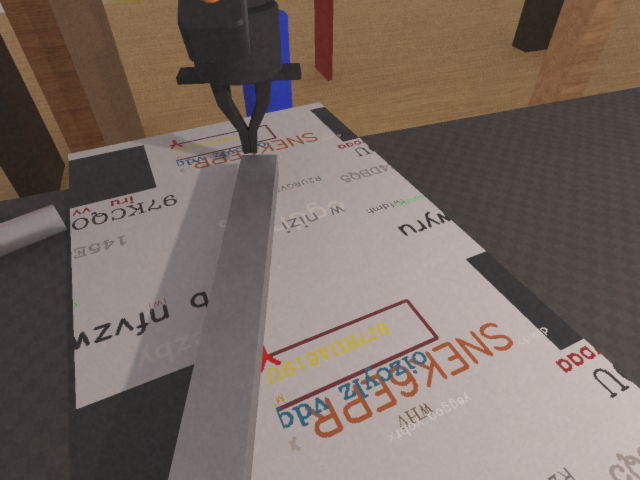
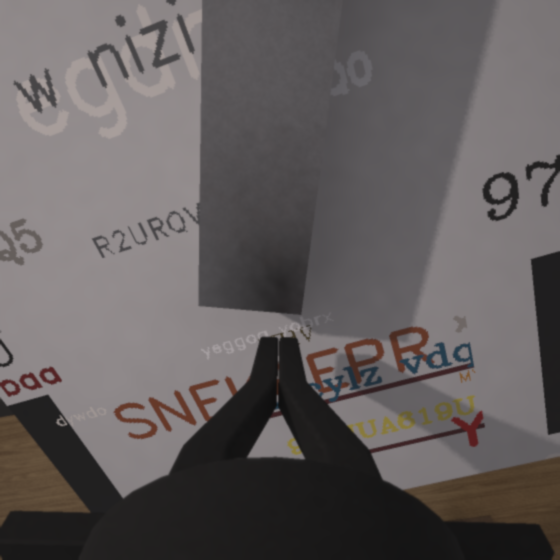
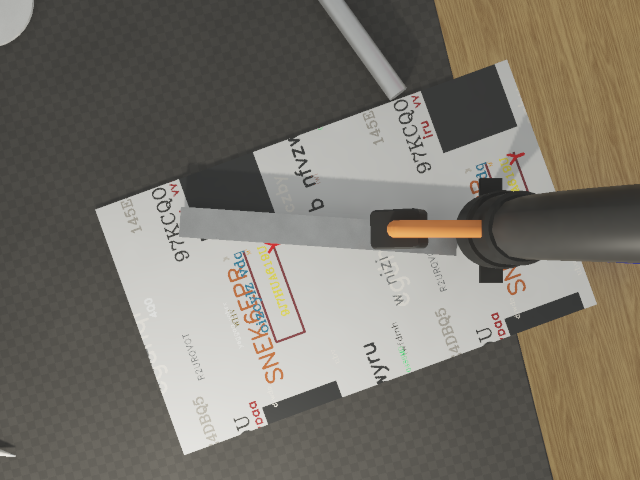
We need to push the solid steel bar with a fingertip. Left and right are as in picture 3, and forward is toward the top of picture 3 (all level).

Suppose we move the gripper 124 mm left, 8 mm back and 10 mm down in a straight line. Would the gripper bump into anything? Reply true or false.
true
